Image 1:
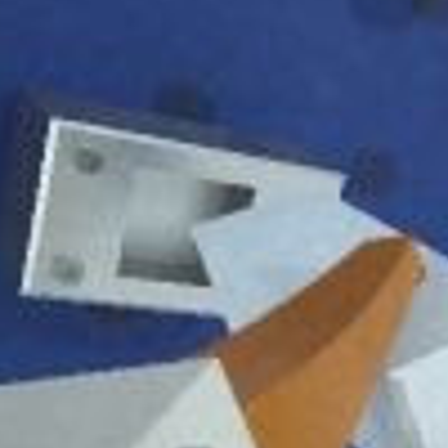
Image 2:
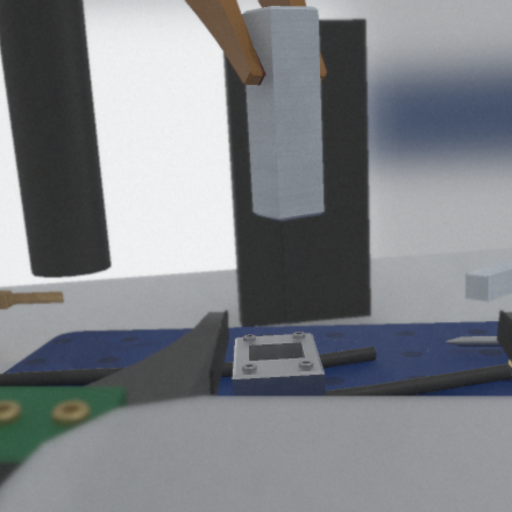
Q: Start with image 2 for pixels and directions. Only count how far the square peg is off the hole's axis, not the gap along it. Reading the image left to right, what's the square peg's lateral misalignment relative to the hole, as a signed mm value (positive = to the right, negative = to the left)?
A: +6.3 mm
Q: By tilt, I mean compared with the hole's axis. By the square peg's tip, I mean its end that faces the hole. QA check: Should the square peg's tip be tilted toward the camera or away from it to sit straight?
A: The tip should be tilted 4° toward the camera.
